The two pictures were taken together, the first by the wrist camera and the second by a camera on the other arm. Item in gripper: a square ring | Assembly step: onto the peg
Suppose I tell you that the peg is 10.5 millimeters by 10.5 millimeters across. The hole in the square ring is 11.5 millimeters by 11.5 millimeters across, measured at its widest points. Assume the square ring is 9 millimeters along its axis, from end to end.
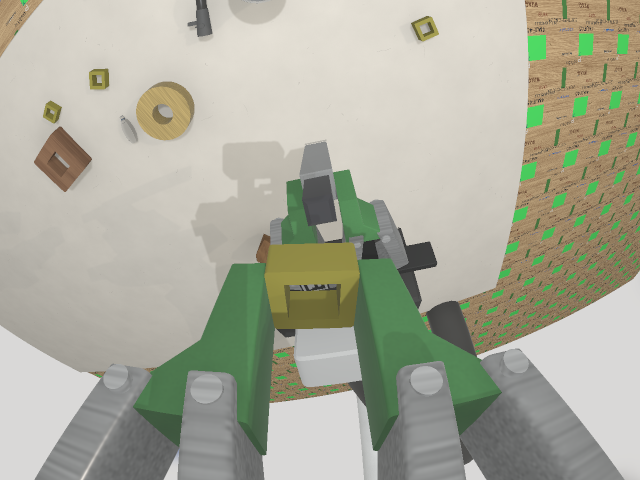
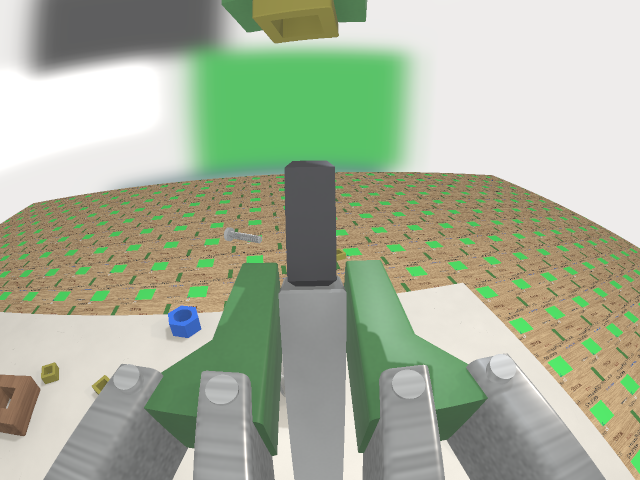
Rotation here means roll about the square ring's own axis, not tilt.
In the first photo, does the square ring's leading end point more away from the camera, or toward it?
Away
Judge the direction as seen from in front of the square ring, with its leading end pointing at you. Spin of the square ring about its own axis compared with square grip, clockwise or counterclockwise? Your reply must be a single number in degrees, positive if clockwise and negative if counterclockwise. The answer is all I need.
0
